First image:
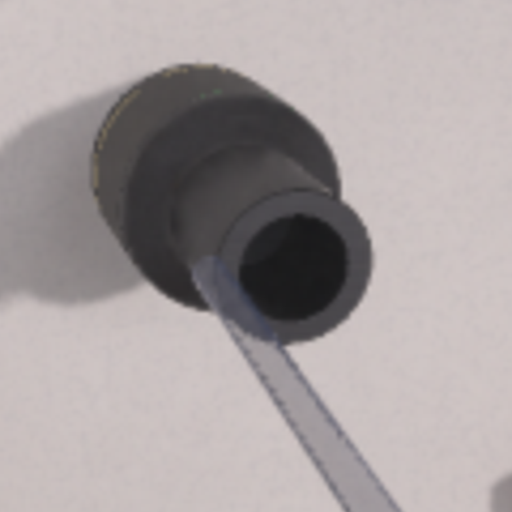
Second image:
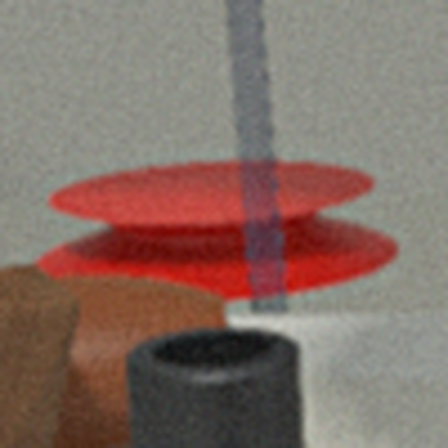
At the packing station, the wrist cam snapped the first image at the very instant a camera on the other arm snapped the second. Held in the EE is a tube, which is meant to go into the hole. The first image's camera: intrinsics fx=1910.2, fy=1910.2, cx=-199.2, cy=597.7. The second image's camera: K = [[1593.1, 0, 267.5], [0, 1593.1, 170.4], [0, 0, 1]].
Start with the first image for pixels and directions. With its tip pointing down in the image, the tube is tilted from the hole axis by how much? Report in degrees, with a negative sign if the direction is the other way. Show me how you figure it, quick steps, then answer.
Tip at (209, 272)
50 mm back along its center line: (304, 412)
If it were straight, that would be at (307, 391)
The difference has a component of 20.7 px down in the image
At about 9.67 px/mm, that's 20.7 / 9.67 = 2.1 mm
Its tail end leans asin(2.1 / 50) = 2° that way, so its tip points up in the image
=> -2
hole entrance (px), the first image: (293, 268)
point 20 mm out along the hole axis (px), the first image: (335, 309)
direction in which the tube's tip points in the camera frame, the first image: [0.00, -0.43, 0.90]
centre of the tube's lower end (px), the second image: (269, 311)
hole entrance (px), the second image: (212, 349)
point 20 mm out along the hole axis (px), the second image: (202, 173)
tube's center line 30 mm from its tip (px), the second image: (248, 55)
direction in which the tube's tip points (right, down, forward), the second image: [0.08, 0.98, 0.15]
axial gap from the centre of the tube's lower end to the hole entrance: 1.7 mm
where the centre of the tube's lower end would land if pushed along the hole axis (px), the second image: (270, 325)
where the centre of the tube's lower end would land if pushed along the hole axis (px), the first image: (206, 269)
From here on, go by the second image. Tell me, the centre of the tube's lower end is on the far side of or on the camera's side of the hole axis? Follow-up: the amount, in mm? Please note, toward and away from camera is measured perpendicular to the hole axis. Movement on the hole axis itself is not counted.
far side, 8.5 mm
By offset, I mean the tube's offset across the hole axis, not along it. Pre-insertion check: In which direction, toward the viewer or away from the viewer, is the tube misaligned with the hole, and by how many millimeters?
Away from the viewer, 8.5 mm
